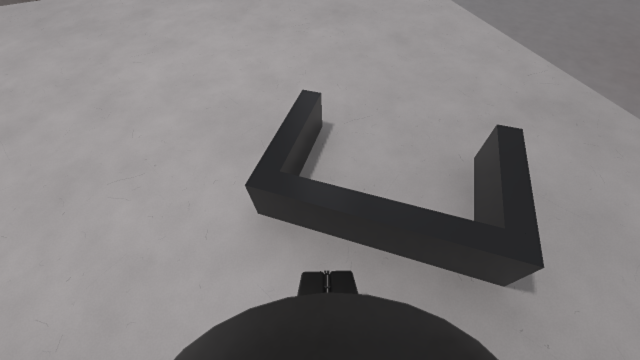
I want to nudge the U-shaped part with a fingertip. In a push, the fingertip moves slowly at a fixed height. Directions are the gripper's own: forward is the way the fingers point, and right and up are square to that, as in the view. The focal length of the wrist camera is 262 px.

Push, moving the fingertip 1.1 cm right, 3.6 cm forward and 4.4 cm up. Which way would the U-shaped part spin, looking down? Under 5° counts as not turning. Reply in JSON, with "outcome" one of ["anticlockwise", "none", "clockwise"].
{"outcome": "clockwise"}

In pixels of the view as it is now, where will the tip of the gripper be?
(341, 185)

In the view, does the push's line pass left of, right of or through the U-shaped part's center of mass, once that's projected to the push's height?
Left of it

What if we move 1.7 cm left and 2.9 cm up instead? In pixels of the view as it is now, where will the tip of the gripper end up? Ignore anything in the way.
(289, 224)

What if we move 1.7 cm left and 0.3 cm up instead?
(292, 278)

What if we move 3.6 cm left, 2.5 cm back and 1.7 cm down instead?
(238, 357)
